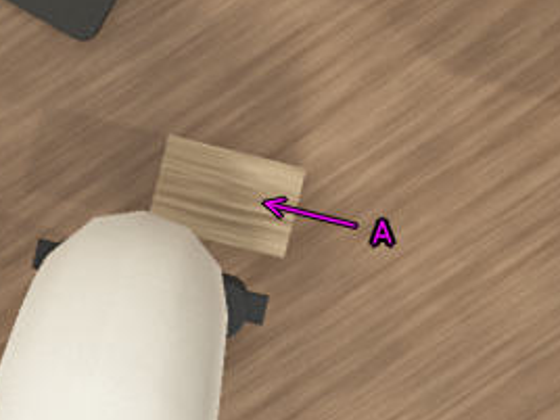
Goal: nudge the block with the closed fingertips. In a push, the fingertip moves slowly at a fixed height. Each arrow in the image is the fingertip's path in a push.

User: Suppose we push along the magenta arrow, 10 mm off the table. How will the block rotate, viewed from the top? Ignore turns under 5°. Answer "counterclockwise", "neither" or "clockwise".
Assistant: neither
